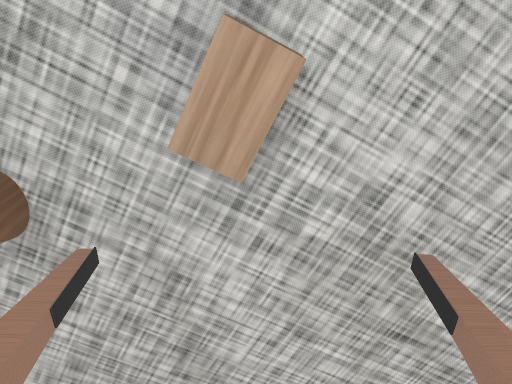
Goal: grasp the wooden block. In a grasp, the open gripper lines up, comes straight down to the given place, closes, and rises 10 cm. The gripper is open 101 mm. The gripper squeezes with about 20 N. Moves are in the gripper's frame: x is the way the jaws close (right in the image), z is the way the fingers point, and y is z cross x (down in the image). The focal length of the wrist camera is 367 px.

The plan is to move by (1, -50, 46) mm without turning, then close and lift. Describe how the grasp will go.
It's held firmly, and lifts cleanly.

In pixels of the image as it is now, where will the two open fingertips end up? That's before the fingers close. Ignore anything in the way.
(124, 73) and (394, 78)

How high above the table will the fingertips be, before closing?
7 mm
